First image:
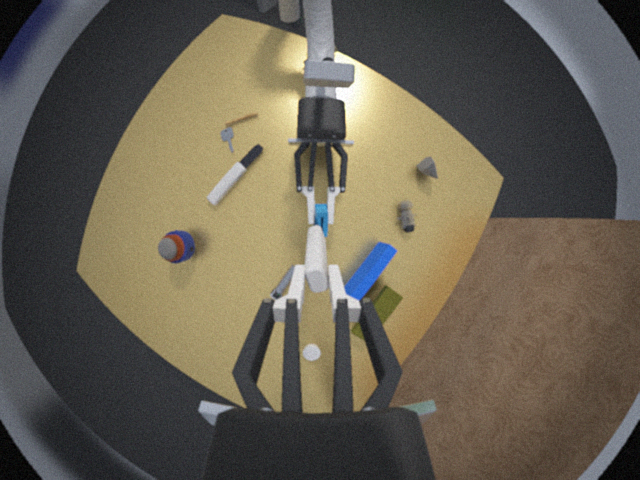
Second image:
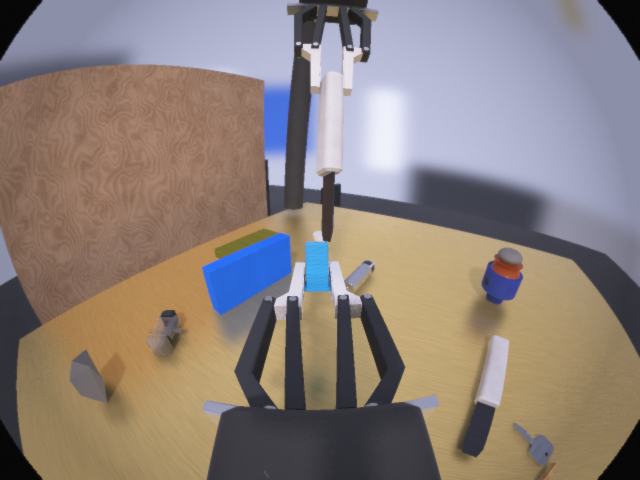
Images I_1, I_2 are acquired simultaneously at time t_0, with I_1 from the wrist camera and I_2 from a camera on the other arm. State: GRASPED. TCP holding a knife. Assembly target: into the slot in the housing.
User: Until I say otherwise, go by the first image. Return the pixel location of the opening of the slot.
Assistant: (322, 224)
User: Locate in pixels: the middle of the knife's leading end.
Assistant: (316, 220)
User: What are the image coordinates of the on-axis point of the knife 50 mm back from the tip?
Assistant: (316, 235)
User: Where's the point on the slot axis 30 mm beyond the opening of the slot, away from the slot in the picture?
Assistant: (324, 234)
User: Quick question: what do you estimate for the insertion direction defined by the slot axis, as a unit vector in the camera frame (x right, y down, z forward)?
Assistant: [-0.07, -0.43, 0.90]
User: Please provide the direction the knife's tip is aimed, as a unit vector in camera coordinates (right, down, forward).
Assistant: [-0.01, -0.41, 0.91]
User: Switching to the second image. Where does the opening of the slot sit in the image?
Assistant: (316, 242)
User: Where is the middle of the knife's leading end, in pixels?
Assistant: (326, 241)
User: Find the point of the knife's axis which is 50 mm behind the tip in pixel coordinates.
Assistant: (328, 173)
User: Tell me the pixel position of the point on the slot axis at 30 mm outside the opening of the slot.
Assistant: (315, 202)
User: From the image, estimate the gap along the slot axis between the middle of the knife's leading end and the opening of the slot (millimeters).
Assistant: 1 mm
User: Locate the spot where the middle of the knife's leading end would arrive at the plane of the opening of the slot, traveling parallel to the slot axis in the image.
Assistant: (326, 242)
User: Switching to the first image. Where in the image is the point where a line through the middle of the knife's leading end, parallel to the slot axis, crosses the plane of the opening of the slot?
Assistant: (316, 219)
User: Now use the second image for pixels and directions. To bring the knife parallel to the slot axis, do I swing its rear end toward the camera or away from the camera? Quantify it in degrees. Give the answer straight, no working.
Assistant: Away, 1°
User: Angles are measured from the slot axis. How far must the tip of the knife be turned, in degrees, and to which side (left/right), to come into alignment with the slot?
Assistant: 3 degrees, right
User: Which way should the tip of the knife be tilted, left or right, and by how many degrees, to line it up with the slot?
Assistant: Right, 3 degrees
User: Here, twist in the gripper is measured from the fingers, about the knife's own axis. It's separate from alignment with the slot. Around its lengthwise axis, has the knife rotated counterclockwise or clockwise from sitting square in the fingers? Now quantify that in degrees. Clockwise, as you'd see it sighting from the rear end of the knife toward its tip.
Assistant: Counterclockwise, 18°
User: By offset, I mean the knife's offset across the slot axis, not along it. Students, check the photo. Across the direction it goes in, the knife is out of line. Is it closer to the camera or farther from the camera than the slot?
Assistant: Closer
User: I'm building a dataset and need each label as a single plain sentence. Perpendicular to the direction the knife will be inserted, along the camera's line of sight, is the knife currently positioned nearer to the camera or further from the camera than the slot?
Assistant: It is positioned nearer to the camera.
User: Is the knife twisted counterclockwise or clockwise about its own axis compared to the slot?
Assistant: Counterclockwise
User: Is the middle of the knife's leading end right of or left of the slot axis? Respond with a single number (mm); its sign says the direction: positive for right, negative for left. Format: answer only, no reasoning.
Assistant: +7
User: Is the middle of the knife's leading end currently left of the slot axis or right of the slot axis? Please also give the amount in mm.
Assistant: Right, 7 mm
